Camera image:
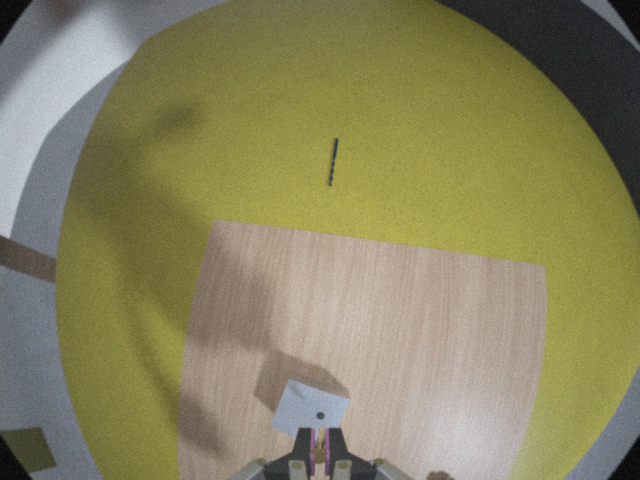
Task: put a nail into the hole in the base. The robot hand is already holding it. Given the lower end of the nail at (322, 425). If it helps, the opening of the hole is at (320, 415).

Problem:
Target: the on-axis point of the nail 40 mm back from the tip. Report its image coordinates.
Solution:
(318, 456)
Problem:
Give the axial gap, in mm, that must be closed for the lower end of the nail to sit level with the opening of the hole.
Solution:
14.3 mm
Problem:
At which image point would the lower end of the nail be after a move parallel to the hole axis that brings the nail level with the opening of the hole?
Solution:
(323, 416)
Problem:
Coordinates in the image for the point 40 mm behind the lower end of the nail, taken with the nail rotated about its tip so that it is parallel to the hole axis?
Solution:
(318, 460)
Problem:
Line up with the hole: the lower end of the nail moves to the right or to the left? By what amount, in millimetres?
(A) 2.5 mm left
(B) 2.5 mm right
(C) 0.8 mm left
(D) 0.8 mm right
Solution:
A
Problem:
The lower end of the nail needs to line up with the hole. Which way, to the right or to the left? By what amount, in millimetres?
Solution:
left, 2.5 mm
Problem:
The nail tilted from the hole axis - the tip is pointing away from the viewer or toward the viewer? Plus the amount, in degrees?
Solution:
away, 4 degrees
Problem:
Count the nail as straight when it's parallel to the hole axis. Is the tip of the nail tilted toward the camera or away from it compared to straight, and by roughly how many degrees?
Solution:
Away from the camera, 4°
